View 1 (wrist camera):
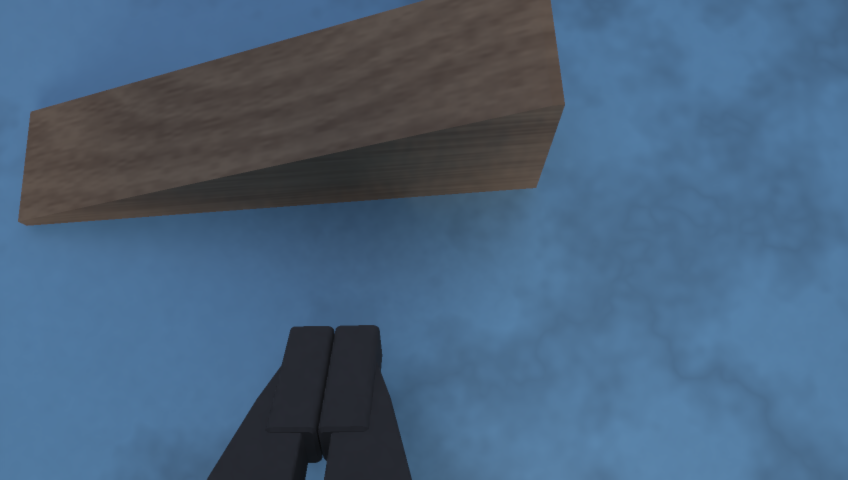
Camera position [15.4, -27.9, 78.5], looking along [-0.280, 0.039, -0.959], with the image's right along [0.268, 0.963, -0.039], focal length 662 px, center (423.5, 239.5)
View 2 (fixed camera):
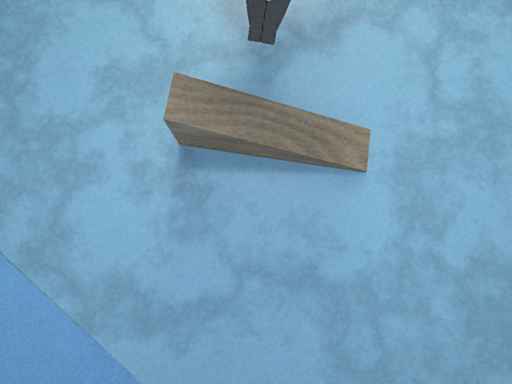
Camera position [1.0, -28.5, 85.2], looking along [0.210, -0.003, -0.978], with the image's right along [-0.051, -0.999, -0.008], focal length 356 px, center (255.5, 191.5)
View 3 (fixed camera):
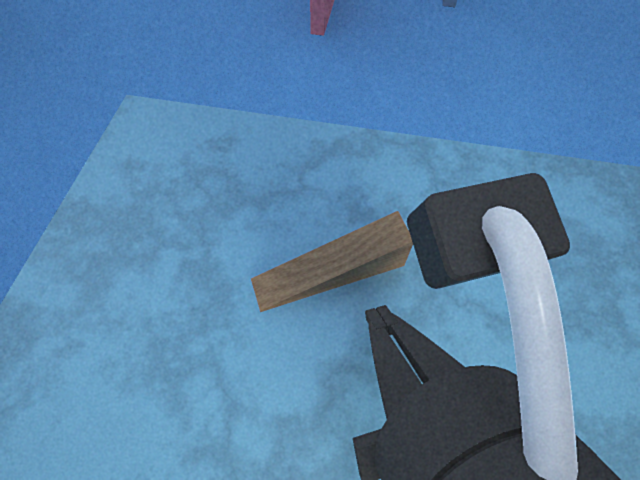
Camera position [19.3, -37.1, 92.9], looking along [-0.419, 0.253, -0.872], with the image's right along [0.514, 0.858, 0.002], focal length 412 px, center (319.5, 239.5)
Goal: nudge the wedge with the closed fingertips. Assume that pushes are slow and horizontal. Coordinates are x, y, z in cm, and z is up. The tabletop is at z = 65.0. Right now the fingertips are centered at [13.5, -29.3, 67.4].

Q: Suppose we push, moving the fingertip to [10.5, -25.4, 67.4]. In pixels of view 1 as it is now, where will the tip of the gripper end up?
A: [503, 126]

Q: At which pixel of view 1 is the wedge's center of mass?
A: [340, 120]

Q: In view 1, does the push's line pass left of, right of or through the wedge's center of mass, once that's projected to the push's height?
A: Right of it

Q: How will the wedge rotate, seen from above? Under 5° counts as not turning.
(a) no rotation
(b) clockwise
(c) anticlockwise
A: c

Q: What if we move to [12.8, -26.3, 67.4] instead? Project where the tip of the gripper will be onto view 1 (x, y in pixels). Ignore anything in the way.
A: [494, 252]
